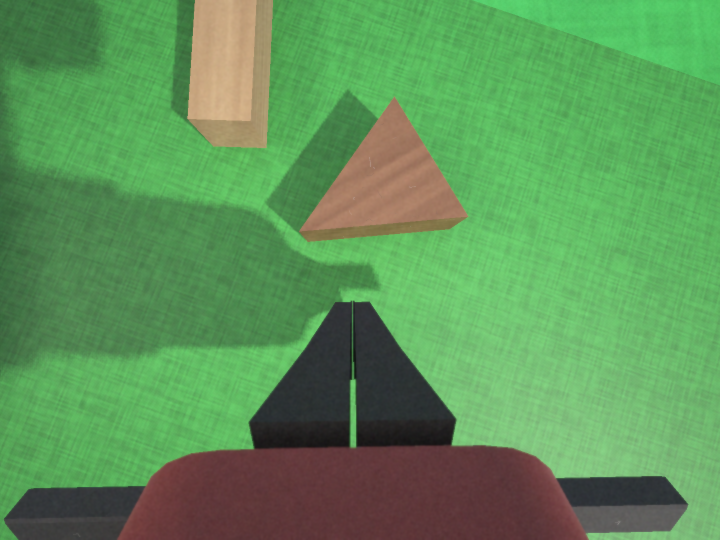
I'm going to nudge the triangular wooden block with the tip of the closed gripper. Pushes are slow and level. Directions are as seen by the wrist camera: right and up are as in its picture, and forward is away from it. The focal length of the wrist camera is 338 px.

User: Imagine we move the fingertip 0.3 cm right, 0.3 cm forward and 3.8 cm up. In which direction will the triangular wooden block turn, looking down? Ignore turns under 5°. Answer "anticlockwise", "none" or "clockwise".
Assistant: clockwise

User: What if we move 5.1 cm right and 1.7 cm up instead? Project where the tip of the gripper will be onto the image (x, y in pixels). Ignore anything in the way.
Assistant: (494, 266)

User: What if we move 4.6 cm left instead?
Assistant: (226, 314)

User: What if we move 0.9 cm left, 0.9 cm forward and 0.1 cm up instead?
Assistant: (329, 309)
